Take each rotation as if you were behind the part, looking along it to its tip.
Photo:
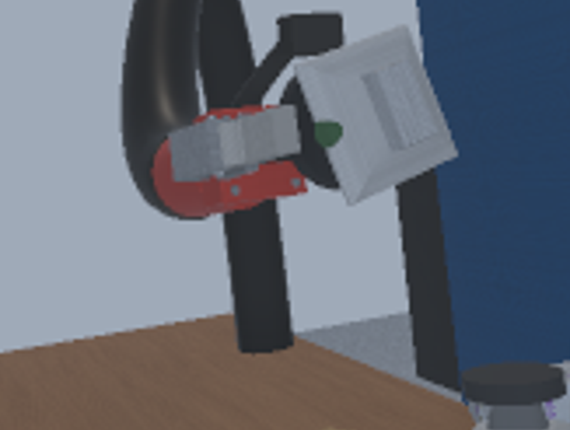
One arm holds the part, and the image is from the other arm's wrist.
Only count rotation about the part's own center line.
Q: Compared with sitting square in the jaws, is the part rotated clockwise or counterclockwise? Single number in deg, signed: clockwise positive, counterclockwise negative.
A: 15
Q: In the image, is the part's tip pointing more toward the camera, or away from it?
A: toward
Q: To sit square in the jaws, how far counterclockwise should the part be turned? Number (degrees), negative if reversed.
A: 15
